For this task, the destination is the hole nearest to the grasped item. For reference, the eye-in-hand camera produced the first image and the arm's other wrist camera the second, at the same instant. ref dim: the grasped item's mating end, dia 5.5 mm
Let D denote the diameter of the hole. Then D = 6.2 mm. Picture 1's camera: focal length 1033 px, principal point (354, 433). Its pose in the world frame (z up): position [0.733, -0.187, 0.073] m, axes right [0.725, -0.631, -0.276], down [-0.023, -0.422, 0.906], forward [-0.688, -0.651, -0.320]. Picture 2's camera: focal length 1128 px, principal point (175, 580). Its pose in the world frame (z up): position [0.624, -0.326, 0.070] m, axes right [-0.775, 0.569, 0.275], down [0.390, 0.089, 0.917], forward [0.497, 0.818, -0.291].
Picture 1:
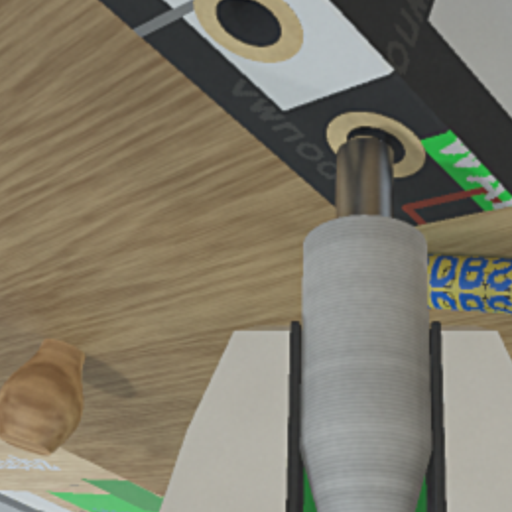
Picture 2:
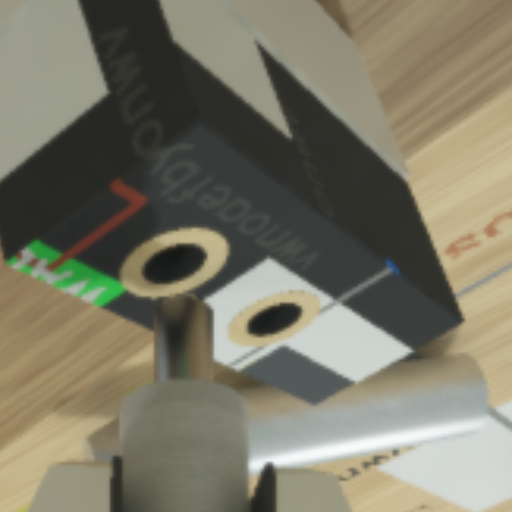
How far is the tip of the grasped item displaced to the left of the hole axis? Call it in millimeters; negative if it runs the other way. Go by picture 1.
1.0
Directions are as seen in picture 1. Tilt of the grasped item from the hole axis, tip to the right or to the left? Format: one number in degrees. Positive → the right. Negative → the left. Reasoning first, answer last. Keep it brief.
Tip at (364, 147)
30 mm back along its center line: (365, 440)
If it were straight, that would be at (271, 426)
The difference has a component of 93.3 px to the right
At about 11.41 px/mm, that's 93.3 / 11.41 = 8.2 mm
Its back end leans asin(8.2 / 30) = 16° that way, so its tip points to the left
Final answer: -16
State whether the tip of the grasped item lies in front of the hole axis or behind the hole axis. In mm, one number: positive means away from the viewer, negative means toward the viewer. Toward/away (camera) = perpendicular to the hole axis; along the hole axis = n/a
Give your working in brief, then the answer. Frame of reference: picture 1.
Picture 1: tip at (364, 147), hole at (375, 145)
Picture 2: tip at (184, 305), hole at (174, 264)
Let g be the gap along the axis, d the offset away from picture 1's camera, and s the offset to the right in picture 1
s ≈ -1.0 mm
In picture 1 it looks 0.5 mm out along the axis: 0.83 g + 0.56 d = 0.5
In picture 2 it looks 3.9 mm out along the axis: 0.85 g - 0.48 d - 0.22 s = 3.9
Solving: g = 2.6 mm, d = -3.0 mm
Final answer: -3.0
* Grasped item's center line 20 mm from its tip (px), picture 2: (184, 501)
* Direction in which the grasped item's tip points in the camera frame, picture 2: [0.00, -0.94, 0.33]
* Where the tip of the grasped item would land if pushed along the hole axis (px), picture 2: (176, 282)
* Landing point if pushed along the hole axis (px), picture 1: (371, 125)
